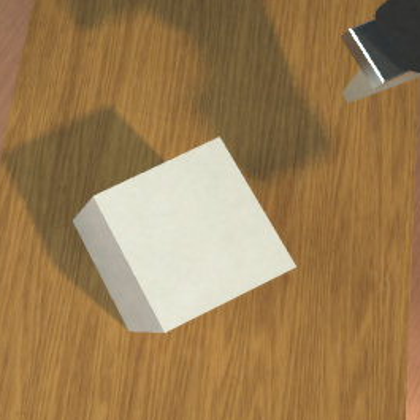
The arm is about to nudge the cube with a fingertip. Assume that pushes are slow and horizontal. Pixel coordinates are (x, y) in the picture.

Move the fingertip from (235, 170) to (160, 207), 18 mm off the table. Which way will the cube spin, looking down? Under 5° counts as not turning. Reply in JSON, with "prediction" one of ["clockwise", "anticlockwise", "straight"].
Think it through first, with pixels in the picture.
In the picture, it goes mostly left.
The center of mass is at (171, 241). Projected to the push's height, it's at (163, 244).
The push's line passes above the center of mass.
Pushing left, above the center of mass, turns it counterclockwise.
Answer: {"prediction": "anticlockwise"}
